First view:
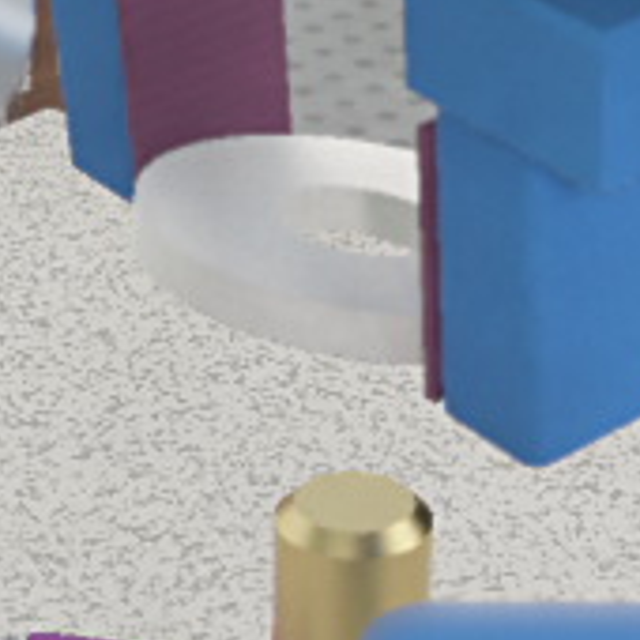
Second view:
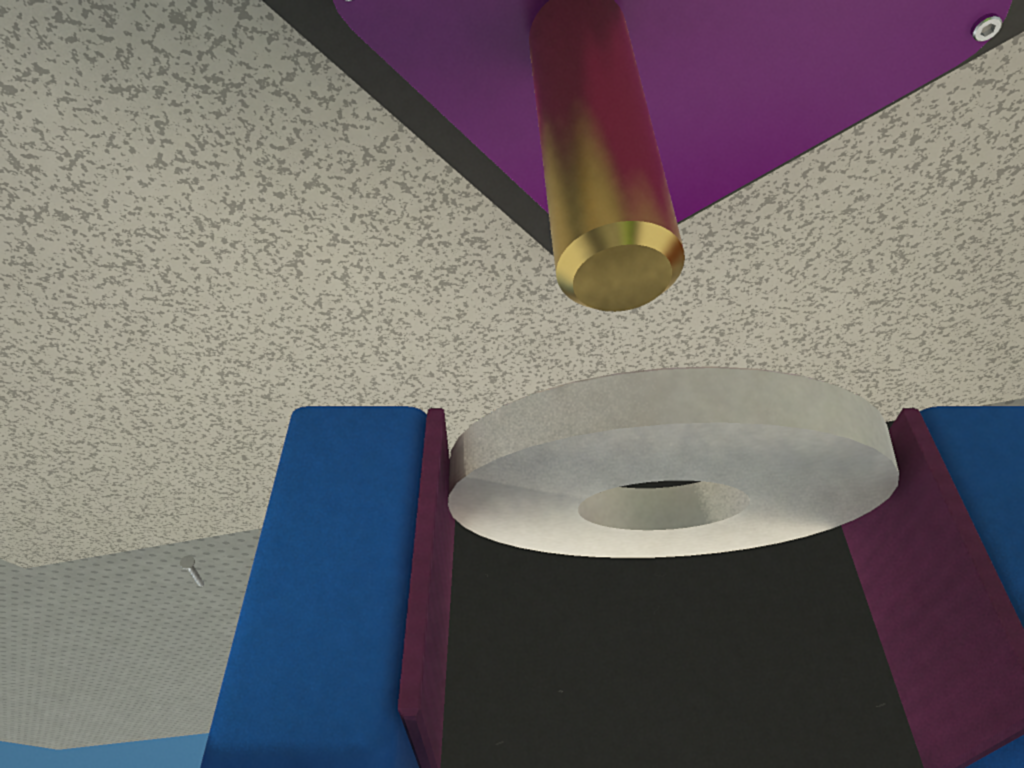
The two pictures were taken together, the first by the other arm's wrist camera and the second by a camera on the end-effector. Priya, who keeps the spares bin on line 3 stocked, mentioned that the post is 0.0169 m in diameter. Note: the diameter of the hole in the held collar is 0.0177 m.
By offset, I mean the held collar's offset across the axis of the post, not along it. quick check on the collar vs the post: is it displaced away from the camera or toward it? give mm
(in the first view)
toward the camera, 1 mm
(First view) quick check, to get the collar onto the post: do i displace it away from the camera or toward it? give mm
away from the camera, 1 mm
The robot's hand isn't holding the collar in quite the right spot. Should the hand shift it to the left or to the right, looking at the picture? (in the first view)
It should shift it to the right.
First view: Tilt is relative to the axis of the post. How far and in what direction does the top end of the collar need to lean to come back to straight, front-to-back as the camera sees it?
2.3° toward the camera
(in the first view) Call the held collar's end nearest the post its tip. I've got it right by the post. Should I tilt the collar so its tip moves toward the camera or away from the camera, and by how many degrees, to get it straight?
Tip away from the camera, 2.3°
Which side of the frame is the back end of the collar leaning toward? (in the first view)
Right
